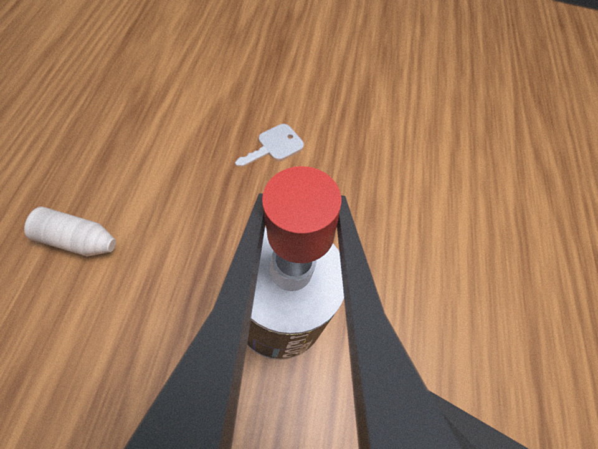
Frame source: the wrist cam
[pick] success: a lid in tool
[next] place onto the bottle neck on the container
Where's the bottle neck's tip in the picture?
(294, 258)
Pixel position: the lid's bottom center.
(300, 232)
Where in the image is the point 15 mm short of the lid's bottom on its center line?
(301, 208)
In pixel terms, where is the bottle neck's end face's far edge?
(299, 239)
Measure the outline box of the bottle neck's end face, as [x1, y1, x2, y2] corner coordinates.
[271, 238, 316, 280]
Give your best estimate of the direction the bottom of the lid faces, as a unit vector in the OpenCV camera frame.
[-0.01, 0.48, 0.88]
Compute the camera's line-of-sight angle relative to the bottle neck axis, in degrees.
24
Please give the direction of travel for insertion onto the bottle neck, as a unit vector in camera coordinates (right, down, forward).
[-0.11, 0.47, 0.87]
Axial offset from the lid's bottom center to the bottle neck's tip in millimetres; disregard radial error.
21.0 mm
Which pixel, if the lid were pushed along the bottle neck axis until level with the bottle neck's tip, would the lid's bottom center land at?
(294, 258)
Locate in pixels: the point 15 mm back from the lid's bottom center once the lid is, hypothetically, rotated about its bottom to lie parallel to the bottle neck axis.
(307, 208)
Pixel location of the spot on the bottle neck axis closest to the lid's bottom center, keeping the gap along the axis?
(301, 232)
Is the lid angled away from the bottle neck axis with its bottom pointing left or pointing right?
right
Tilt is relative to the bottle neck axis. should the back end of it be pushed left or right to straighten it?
right
